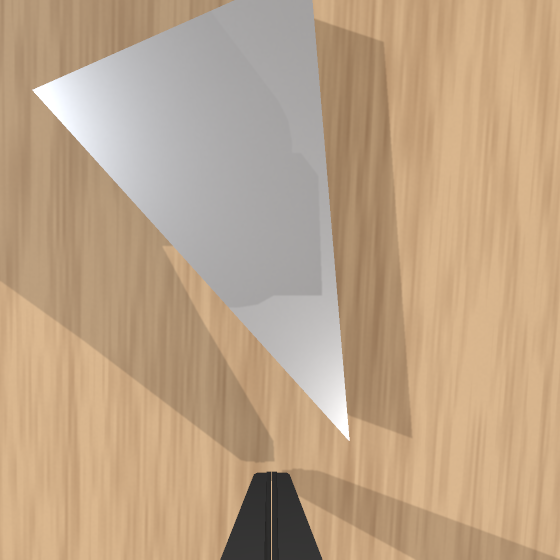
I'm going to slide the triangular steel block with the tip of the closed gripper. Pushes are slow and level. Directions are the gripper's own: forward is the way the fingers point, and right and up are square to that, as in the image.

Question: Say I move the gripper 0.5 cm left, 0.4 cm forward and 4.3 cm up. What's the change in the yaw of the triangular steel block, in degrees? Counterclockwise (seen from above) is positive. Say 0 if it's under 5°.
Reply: 13

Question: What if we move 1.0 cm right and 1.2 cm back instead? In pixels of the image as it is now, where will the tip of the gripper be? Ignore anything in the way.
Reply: [326, 518]

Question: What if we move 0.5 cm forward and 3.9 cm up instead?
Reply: [272, 300]
